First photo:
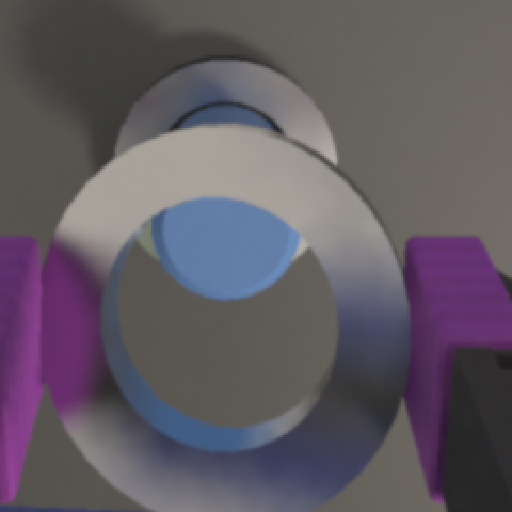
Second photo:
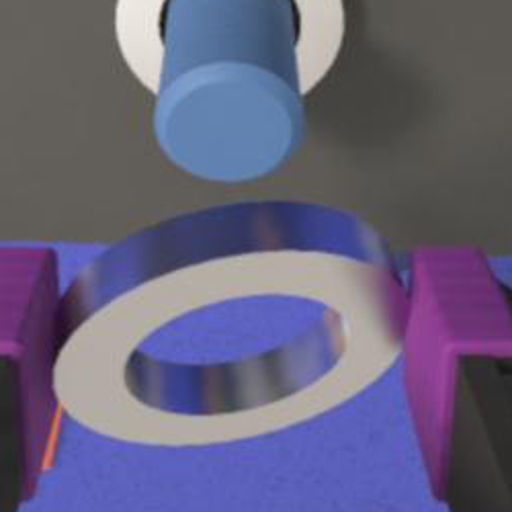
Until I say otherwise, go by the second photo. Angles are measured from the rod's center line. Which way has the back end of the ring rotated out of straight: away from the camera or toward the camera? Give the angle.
Away from the camera, 10°
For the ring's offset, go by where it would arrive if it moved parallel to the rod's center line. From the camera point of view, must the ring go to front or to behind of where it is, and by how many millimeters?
To front, 2 mm
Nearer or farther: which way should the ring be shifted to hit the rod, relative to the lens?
Nearer
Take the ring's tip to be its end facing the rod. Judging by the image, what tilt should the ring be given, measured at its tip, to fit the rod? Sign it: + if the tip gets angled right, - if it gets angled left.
10°
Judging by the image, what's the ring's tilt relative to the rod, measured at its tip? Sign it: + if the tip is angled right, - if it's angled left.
-10°
